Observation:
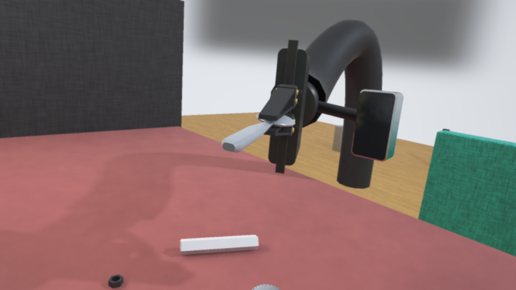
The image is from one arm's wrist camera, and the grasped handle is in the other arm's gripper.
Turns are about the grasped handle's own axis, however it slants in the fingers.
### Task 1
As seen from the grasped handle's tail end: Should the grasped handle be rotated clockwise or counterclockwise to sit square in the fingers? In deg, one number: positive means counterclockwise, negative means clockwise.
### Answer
-7
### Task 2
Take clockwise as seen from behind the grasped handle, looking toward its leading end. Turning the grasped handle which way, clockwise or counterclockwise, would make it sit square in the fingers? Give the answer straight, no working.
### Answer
clockwise
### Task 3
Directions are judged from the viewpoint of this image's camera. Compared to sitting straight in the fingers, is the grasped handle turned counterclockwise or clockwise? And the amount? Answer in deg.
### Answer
7° clockwise
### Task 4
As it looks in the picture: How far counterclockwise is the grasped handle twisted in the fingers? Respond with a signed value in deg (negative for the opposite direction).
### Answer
-7
